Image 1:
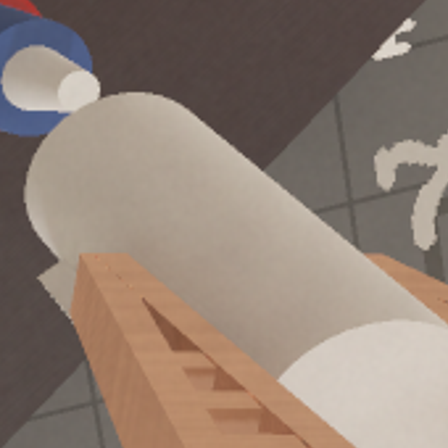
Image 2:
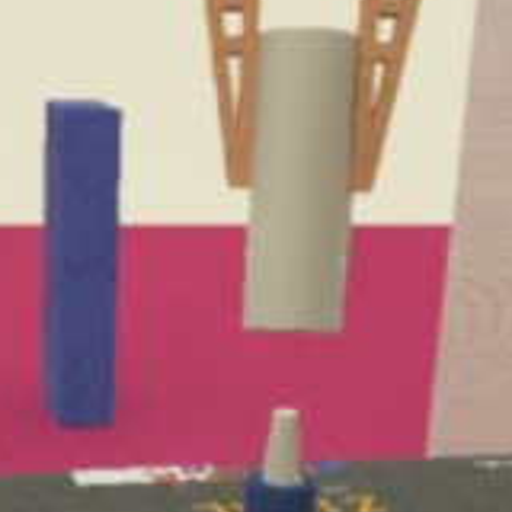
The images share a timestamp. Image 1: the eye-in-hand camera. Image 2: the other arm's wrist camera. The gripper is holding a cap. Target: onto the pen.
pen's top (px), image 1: (78, 91)
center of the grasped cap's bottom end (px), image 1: (117, 178)
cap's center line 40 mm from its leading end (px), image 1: (340, 397)
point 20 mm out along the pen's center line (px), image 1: (174, 120)
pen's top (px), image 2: (286, 412)
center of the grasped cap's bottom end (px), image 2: (292, 331)
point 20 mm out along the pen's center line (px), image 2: (295, 284)
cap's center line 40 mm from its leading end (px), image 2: (305, 66)
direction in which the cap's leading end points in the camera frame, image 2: [-0.04, 0.99, 0.15]
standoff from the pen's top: 11.4 mm
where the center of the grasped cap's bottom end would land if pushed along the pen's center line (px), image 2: (286, 402)
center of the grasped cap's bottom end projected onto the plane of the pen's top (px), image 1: (66, 159)

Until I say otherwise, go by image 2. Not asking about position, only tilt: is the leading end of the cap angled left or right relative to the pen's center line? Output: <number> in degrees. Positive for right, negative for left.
1.2

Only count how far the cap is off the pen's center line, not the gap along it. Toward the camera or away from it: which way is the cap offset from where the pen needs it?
Away

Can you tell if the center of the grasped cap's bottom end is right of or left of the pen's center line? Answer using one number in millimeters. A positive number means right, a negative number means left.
0.0

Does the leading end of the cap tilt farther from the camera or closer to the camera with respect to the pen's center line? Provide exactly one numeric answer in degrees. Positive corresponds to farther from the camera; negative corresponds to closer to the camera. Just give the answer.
-12.0

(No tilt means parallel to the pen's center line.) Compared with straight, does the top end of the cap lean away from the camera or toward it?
away

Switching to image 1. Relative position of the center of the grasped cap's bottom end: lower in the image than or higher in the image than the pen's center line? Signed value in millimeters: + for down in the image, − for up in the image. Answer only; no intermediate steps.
5.8
